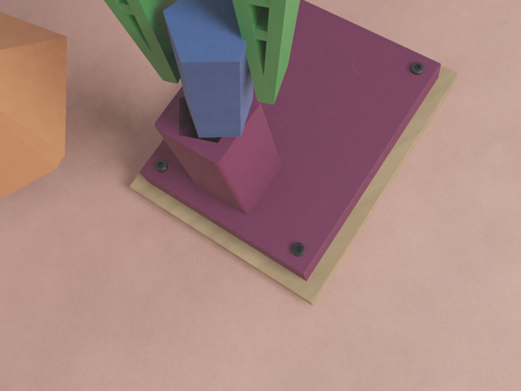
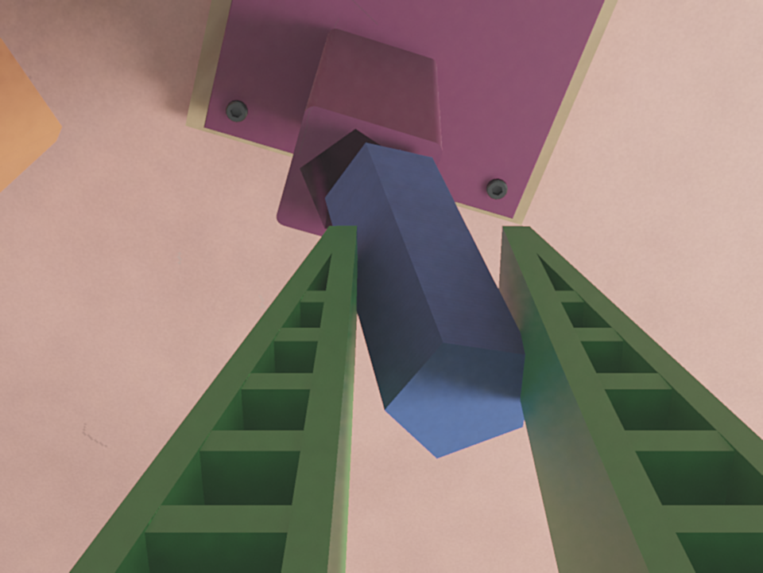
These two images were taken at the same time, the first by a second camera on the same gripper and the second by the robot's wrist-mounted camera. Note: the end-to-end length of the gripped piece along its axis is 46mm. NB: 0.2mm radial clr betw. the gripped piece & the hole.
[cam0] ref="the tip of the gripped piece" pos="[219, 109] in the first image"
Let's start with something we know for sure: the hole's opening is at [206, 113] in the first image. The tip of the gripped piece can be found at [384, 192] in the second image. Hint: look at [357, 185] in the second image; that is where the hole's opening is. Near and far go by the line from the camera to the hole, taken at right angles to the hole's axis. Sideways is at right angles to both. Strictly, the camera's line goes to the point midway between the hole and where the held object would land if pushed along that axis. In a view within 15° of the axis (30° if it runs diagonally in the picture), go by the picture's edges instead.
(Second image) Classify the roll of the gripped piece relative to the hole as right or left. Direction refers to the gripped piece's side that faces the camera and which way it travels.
Left

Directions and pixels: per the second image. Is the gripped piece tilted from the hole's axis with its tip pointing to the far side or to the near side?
Near side

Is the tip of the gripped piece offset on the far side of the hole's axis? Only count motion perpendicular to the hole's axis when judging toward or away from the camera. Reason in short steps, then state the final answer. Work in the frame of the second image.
The second image: tip at [384, 192], hole at [357, 185]
The first image: tip at [219, 109], hole at [206, 113]
Let g be the gap along the axis, d the offset away from the second image's camera, and s the offset to the right in the second image
s ≈ 4.1 mm
In the second image it looks 0.5 mm out along the axis: 0.41 g + 0.91 d - 0.03 s = 0.5
In the first image it looks -0.6 mm out along the axis: 0.51 g - 0.57 d - 0.65 s = -0.6
Solving: g = 3.2 mm, d = -0.8 mm
Answer: No

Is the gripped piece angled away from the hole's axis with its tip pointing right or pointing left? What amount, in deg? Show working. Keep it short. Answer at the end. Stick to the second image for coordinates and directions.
Tip at [384, 192]
30 mm back along its center line: [431, 314]
If it were straight, that would be at [376, 298]
The difference has a component of 56.2 px right
At about 8.36 px/mm, that's 56.2 / 8.36 = 6.7 mm
Its tail end leans asin(6.7 / 30) = 13° that way, so its tip points left
Answer: 13 deg left
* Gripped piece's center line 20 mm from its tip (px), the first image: [216, 79]
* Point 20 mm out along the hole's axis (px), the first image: [185, 73]
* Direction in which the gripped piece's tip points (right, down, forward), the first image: [-0.03, 0.20, 0.98]
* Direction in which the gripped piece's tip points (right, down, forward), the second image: [-0.19, -0.57, 0.80]
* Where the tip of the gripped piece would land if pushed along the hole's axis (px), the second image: [384, 183]
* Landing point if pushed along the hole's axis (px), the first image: [222, 115]

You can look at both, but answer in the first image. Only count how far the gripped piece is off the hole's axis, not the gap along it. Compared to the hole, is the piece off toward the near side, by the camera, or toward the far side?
Toward the near side, 2.5 mm.

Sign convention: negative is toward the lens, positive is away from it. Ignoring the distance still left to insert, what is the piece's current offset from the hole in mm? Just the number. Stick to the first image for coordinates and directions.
-2.5

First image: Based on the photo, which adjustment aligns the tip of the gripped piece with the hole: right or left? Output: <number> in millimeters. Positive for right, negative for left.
-3.3
